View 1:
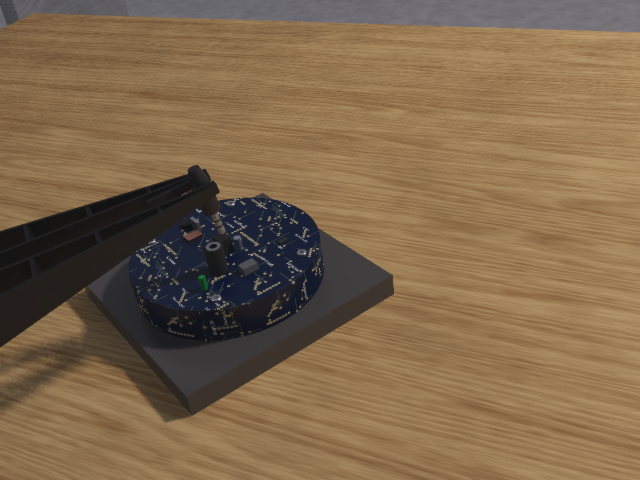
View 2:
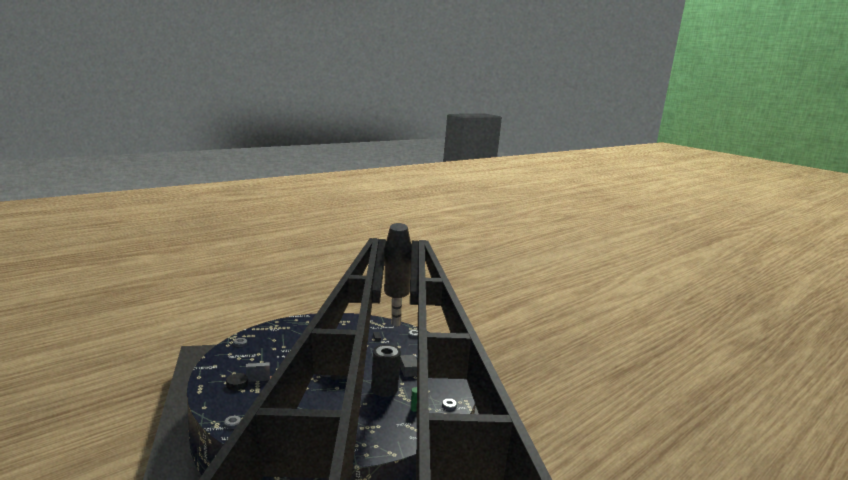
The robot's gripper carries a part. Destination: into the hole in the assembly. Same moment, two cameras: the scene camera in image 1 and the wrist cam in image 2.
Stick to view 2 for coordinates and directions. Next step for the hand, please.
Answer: Swing the part's tail end 2.1° right and 9.6° away from the camera, pivoting on its tip. Move the part 3 mm left and 6 mm towards the camera. Then guide it straight in.
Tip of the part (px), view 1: (222, 232)
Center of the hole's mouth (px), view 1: (213, 246)
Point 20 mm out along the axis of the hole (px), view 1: (205, 212)
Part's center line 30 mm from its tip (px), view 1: (200, 183)
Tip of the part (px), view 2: (396, 324)
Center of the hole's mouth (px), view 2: (387, 351)
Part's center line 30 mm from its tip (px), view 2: (398, 249)
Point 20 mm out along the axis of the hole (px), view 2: (390, 298)
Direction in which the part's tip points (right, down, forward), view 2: [-0.05, 0.89, 0.46]
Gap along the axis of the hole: 7 mm
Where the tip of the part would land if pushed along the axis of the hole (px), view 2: (394, 343)
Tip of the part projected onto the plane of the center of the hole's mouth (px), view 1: (225, 245)
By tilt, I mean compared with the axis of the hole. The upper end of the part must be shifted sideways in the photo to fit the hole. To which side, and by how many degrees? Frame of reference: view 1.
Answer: Right, 9.8°
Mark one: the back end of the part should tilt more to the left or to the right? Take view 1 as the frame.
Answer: right
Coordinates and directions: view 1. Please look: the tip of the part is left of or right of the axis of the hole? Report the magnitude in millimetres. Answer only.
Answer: Right, 6 mm
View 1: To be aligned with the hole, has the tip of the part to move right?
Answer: No
